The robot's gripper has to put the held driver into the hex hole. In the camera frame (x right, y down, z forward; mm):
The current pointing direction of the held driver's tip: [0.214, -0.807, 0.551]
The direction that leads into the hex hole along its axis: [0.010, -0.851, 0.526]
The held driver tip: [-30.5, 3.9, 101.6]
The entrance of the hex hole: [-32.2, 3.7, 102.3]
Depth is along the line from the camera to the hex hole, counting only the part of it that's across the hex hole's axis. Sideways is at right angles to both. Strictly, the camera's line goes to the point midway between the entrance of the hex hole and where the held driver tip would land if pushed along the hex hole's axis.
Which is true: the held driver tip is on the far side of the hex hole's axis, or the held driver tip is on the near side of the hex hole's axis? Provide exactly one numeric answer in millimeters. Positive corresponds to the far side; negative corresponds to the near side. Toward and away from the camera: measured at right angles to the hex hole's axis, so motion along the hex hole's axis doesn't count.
-1
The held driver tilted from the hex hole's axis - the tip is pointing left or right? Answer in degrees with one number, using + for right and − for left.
11.9
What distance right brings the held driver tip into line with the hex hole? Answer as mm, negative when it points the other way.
-1
